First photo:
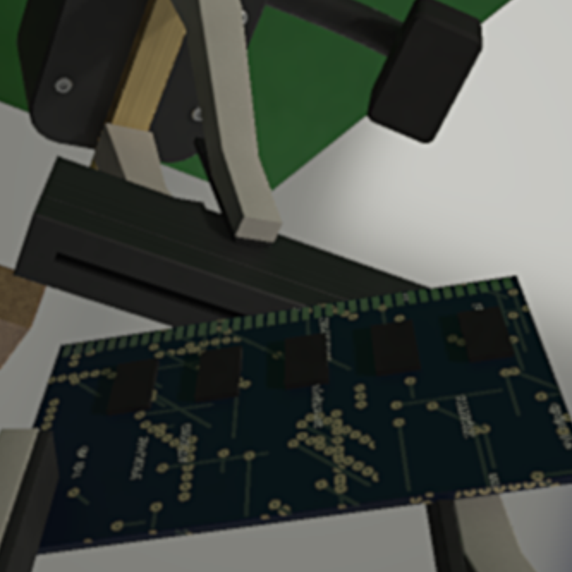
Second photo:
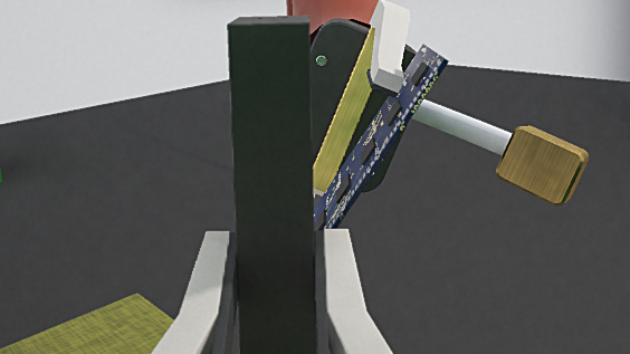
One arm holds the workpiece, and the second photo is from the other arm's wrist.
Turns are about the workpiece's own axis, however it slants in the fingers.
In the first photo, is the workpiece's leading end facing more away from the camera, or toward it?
Away
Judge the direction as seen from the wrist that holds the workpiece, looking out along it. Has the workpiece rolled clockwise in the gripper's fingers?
No
